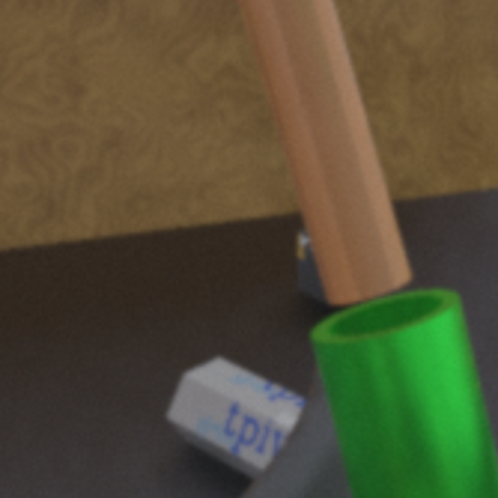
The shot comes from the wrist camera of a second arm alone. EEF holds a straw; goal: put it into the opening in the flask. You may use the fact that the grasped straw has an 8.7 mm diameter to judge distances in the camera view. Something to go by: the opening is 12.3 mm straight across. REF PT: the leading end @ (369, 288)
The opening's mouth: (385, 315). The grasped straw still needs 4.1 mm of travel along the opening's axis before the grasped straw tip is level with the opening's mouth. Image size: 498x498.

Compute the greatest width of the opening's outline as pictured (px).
117 px
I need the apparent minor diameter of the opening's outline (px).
28 px
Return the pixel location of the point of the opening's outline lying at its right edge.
(442, 299)
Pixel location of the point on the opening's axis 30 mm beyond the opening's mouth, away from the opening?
(317, 37)
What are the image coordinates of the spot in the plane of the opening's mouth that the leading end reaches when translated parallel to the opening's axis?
(379, 326)
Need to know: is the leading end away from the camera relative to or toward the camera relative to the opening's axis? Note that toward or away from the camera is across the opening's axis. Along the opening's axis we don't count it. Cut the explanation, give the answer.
Toward
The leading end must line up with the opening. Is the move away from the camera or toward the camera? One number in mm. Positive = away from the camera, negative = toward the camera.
4
